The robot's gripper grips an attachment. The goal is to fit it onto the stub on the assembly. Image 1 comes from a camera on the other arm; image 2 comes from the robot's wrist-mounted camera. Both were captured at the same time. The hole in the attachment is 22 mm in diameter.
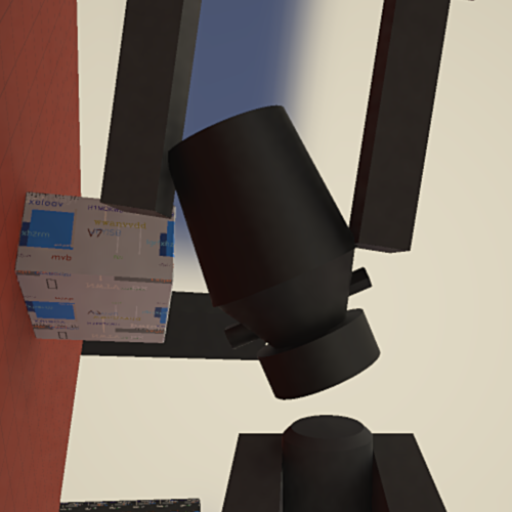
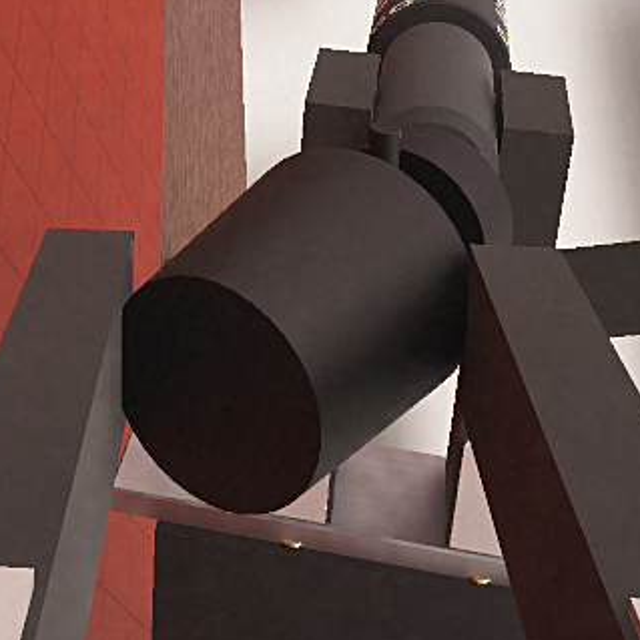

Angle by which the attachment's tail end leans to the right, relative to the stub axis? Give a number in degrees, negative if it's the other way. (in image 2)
-23
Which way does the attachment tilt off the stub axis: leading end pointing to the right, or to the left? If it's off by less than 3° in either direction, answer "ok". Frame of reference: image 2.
Right
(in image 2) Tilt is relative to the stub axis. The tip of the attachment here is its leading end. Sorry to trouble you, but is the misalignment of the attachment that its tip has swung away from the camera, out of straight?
Yes
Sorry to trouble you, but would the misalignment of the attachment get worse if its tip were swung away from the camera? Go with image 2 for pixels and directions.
Yes
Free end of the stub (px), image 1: (327, 426)
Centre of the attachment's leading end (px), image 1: (327, 373)
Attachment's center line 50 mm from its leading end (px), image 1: (237, 163)
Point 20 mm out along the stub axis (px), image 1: (328, 339)
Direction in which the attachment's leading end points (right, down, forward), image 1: [0.39, 0.91, 0.12]
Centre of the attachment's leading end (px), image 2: (428, 209)
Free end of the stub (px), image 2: (431, 172)
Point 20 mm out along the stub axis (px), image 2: (427, 233)
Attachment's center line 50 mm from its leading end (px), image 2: (243, 367)
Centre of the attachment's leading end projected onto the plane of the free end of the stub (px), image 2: (430, 173)
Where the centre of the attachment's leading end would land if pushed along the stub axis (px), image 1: (327, 426)
